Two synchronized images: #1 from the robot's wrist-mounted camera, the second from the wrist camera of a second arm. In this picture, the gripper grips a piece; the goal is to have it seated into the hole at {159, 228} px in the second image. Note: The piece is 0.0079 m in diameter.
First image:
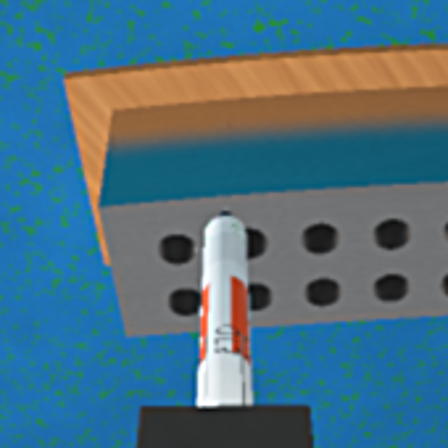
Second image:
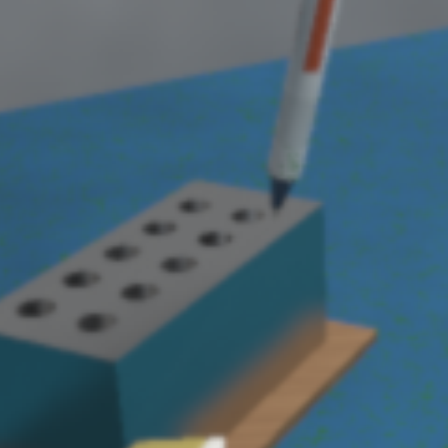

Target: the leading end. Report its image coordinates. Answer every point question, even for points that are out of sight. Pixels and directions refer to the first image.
(225, 210)

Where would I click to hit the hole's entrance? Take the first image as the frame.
(254, 297)

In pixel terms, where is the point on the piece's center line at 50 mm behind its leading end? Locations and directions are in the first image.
(225, 320)

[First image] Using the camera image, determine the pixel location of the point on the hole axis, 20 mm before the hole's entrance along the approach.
(256, 358)

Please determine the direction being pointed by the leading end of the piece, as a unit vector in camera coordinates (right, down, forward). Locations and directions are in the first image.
[0.00, -0.57, 0.82]

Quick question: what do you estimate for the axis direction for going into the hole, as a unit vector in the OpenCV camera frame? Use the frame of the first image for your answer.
[0.00, -0.77, 0.64]

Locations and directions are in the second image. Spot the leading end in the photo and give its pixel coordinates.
(273, 218)

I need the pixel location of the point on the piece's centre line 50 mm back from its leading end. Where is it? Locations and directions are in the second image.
(315, 25)

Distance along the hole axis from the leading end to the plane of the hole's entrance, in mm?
7 mm

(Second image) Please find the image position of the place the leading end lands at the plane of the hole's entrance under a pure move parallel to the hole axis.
(275, 243)

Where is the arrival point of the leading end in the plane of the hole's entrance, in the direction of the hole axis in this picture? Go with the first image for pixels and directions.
(225, 191)

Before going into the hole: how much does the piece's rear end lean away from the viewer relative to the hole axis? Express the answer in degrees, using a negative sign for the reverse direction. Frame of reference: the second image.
-10

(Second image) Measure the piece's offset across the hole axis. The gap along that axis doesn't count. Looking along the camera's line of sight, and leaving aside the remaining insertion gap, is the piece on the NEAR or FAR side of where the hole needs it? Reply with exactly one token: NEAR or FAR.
NEAR

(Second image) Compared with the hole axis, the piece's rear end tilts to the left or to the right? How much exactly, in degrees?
right, 12°

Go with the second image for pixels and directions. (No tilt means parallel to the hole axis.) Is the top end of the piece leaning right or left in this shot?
Right.

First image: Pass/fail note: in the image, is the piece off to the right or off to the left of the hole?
Off to the left
